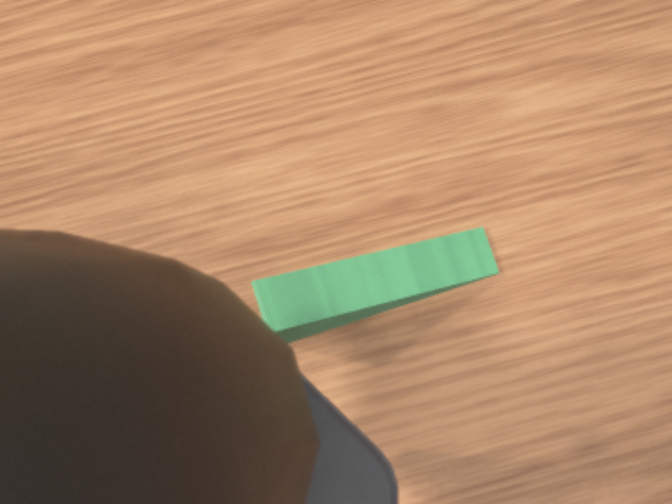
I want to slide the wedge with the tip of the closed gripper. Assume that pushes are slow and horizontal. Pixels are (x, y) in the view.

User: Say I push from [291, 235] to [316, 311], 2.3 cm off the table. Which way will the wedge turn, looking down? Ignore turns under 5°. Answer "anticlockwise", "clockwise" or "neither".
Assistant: anticlockwise
